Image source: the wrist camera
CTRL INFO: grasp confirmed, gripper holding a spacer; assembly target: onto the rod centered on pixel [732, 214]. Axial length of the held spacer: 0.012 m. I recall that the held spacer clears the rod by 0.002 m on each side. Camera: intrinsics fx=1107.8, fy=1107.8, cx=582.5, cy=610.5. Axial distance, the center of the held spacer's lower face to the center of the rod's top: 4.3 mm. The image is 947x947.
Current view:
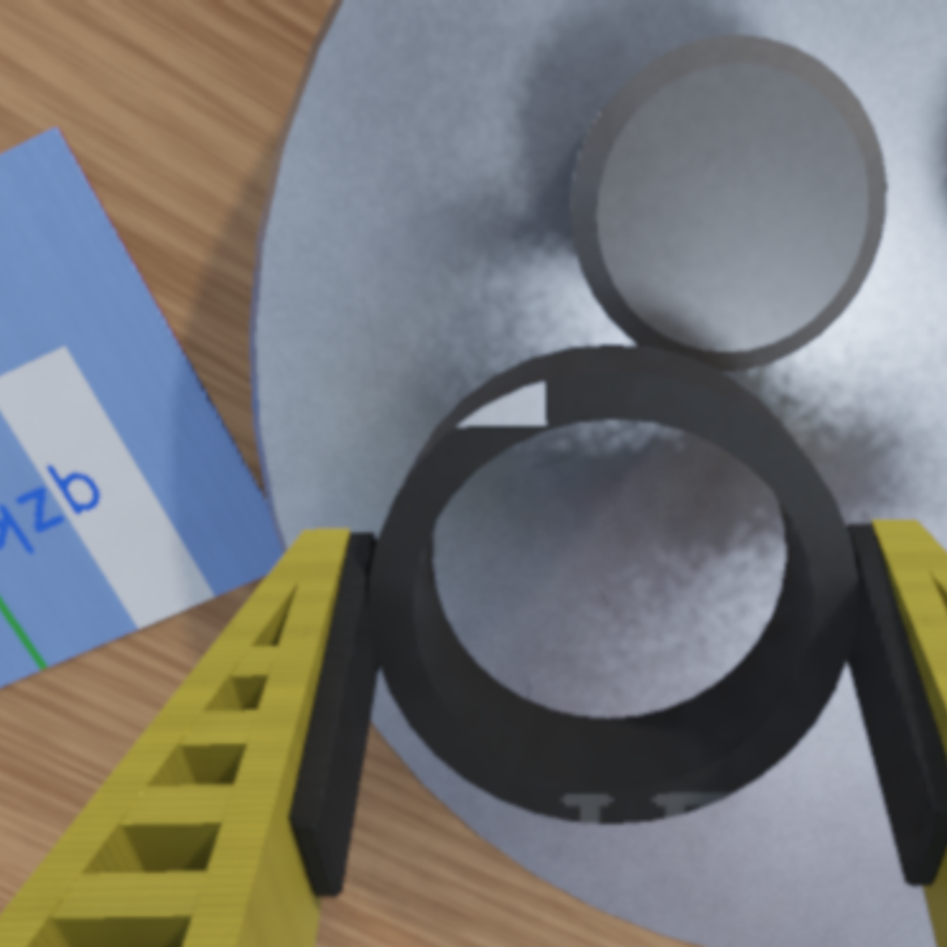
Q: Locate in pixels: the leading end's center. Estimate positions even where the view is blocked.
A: (609, 561)
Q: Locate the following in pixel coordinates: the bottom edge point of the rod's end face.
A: (726, 351)
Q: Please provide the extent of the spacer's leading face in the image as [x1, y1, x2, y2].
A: [394, 345, 824, 748]
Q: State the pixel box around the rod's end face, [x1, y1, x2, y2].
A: [598, 64, 868, 350]
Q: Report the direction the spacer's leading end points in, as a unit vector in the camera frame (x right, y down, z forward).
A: [0.00, -0.38, 0.92]
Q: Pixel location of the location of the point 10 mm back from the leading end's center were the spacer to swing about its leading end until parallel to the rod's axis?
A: (613, 608)
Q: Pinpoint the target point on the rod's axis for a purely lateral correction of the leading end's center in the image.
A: (740, 217)
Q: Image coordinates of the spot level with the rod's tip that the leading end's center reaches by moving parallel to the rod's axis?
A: (607, 543)
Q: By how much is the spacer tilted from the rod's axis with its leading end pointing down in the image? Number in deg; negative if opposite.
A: 0
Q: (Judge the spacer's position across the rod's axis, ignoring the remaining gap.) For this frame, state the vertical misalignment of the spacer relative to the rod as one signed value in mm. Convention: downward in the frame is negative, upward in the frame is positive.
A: -27 mm
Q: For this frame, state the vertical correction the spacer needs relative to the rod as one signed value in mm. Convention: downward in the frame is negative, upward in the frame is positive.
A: +27 mm
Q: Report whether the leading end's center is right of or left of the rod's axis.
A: Left
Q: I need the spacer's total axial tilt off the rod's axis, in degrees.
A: 0
